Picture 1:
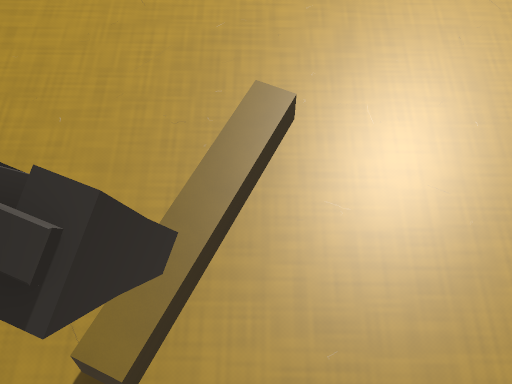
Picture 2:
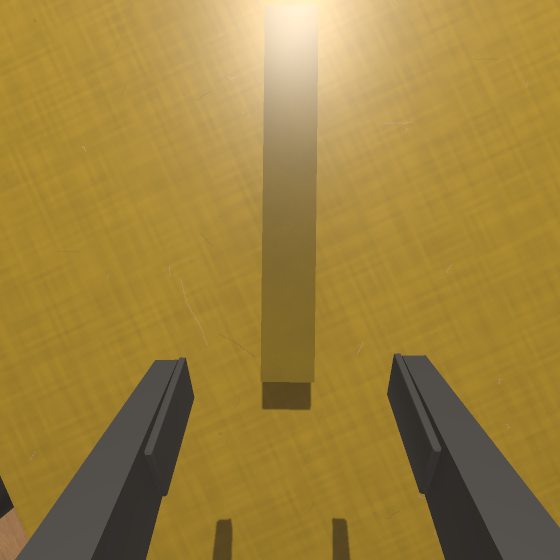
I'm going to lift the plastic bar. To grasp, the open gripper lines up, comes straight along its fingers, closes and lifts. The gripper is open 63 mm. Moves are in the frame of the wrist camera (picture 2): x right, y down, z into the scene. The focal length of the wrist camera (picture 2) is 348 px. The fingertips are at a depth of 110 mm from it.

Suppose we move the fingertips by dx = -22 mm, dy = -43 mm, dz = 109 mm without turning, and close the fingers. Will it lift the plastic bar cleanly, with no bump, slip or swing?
No

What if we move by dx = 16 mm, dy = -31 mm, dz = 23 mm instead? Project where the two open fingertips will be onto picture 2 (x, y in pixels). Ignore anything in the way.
(248, 278) and (414, 275)

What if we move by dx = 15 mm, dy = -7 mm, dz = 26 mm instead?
(244, 341) and (406, 337)
